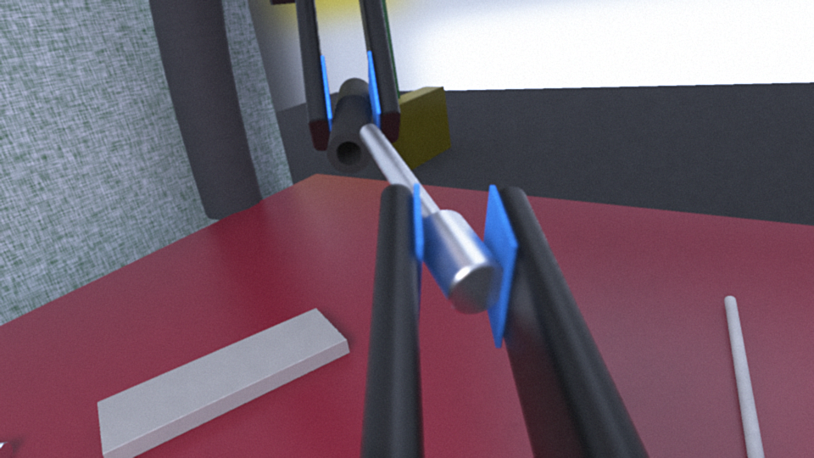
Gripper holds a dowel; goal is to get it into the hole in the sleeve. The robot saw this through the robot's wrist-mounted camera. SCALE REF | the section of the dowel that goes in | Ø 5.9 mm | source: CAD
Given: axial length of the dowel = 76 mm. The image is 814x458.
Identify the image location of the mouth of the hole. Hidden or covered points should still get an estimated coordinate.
[349, 153]
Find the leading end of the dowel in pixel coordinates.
[369, 133]
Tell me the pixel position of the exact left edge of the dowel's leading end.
[359, 133]
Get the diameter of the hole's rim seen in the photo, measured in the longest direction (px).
26 px
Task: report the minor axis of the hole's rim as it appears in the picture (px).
24 px
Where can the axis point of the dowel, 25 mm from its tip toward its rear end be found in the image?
[394, 169]
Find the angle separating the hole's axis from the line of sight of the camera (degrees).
23°
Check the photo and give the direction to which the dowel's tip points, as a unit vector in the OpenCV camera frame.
[-0.31, -0.51, 0.80]
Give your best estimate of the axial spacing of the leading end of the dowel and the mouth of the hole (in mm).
3 mm
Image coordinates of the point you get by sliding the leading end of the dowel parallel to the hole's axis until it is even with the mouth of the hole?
[369, 130]
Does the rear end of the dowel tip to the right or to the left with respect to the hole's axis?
Right
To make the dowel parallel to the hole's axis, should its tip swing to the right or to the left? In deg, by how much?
Right, 15°
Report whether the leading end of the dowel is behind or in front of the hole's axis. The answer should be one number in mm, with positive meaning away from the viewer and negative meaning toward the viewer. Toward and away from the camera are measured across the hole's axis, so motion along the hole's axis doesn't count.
-8
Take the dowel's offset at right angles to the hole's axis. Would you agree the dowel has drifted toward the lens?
Yes
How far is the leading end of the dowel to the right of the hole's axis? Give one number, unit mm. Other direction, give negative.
6
